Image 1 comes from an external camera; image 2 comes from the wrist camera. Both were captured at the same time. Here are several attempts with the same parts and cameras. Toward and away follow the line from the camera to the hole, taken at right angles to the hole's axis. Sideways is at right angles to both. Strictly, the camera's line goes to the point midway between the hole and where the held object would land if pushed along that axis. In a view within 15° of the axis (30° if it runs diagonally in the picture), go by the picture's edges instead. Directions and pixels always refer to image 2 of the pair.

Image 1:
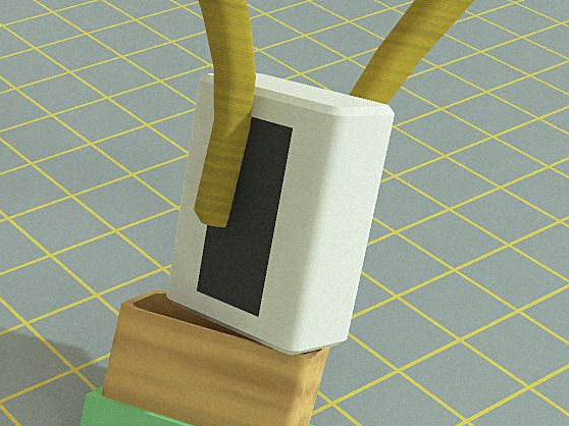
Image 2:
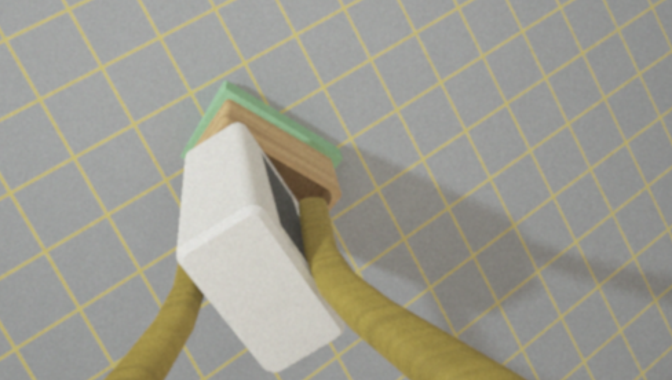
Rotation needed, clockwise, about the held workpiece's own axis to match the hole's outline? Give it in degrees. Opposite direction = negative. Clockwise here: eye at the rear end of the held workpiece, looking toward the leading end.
-25

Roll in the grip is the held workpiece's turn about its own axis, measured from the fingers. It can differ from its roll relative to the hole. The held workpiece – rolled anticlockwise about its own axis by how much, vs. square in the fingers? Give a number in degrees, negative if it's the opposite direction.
15

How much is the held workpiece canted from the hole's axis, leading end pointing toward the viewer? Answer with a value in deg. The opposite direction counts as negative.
-4

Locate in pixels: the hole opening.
(262, 190)

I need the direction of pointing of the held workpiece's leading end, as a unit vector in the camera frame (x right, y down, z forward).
[-0.09, -0.26, 0.96]

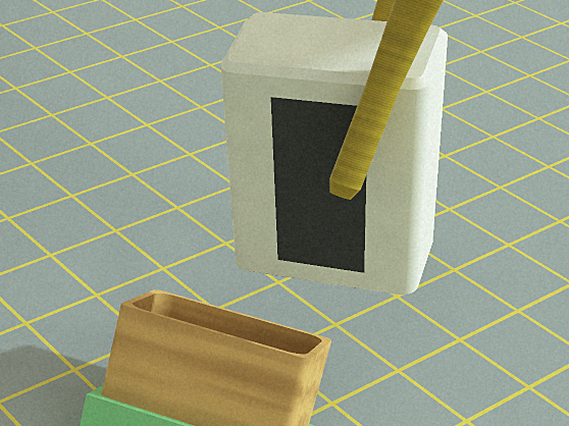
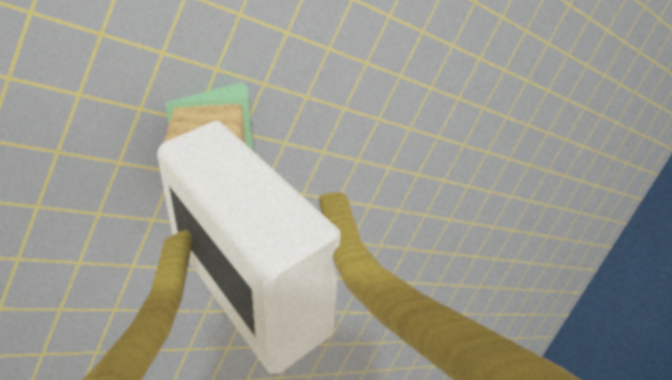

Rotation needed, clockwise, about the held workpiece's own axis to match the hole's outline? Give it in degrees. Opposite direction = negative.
1

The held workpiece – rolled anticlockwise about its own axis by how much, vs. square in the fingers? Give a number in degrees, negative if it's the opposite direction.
-16

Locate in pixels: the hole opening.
(208, 190)

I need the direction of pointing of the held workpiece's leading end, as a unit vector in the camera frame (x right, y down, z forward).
[-0.57, -0.42, 0.71]

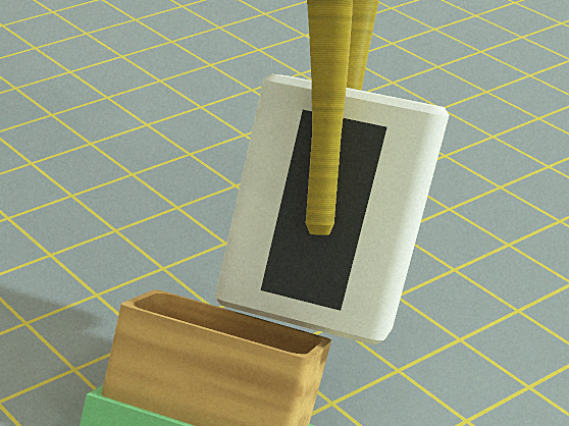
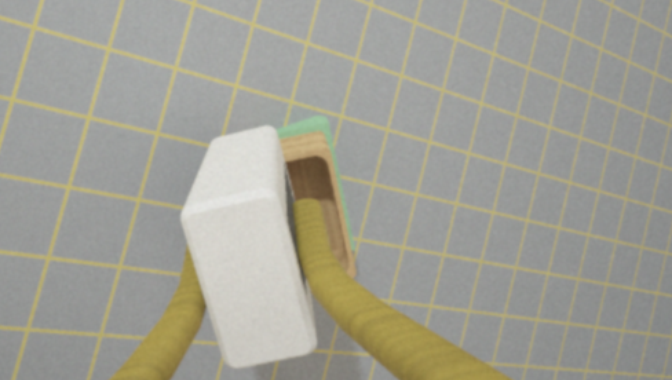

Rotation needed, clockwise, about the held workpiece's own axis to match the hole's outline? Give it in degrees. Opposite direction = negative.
2

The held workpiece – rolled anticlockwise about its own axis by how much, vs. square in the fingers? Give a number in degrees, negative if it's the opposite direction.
-2

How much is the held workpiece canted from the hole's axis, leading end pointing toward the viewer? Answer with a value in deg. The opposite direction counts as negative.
1

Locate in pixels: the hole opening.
(303, 221)

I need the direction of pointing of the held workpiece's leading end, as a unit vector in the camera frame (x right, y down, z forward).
[0.04, -0.18, 0.98]

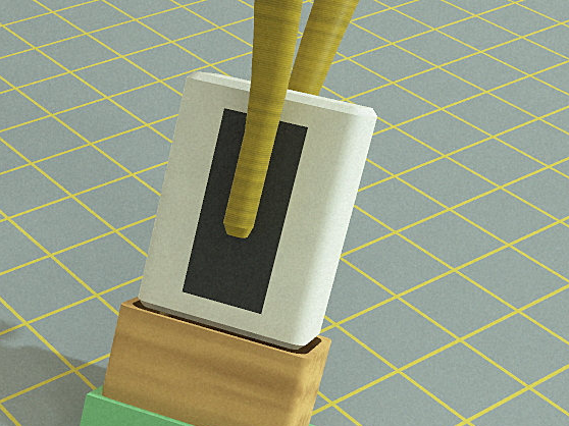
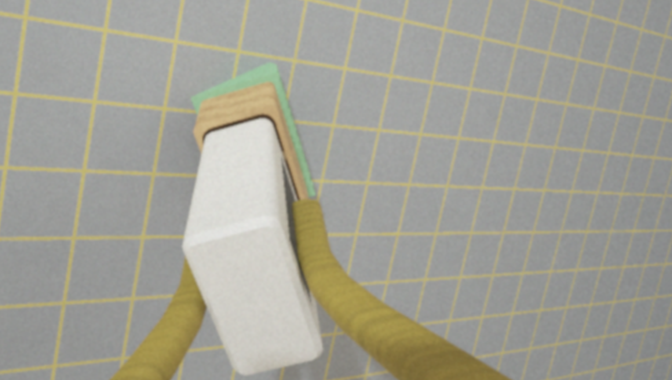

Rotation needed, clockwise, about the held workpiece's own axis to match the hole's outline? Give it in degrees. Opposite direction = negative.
0

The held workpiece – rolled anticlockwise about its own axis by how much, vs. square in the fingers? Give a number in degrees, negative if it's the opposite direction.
0

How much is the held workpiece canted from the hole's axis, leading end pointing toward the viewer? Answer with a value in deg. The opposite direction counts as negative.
0

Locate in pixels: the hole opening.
(255, 179)

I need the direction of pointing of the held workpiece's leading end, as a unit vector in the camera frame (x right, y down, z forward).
[0.00, -0.33, 0.94]

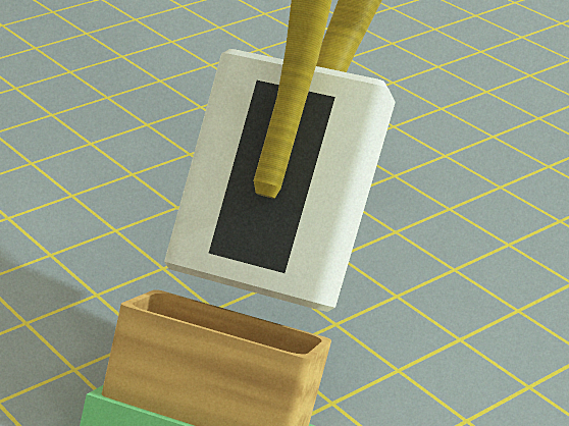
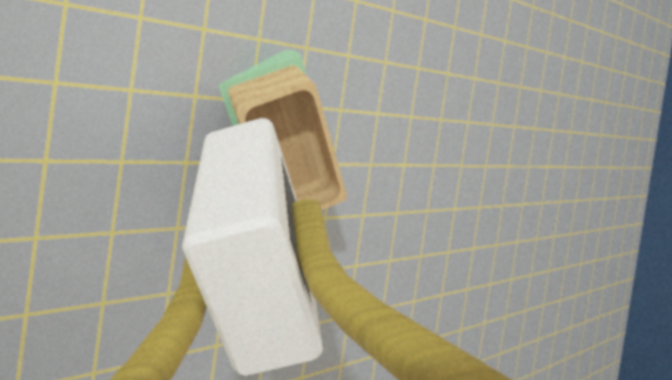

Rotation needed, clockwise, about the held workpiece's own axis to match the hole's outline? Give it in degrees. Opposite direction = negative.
0

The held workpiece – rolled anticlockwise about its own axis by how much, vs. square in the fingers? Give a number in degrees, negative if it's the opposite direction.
0

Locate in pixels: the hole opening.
(294, 156)

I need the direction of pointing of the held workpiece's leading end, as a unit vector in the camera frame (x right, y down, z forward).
[0.00, -0.33, 0.94]
